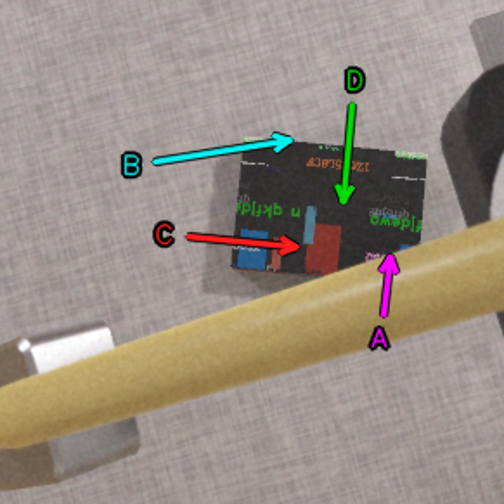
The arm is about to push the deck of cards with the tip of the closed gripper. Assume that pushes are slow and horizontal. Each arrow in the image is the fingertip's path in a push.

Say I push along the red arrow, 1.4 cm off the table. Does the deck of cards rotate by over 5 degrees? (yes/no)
yes
